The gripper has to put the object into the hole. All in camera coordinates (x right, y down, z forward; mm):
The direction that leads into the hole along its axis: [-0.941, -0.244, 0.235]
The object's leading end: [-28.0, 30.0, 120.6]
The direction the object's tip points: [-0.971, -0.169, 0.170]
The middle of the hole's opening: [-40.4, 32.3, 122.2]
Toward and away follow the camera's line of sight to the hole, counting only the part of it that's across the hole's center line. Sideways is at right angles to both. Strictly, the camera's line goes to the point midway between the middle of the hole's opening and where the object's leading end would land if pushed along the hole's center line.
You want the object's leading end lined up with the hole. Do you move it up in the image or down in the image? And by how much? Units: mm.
down, 5.4 mm
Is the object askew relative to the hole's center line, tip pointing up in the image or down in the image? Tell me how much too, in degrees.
down, 6°
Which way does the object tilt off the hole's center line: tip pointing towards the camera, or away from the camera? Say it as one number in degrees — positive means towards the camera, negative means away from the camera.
2
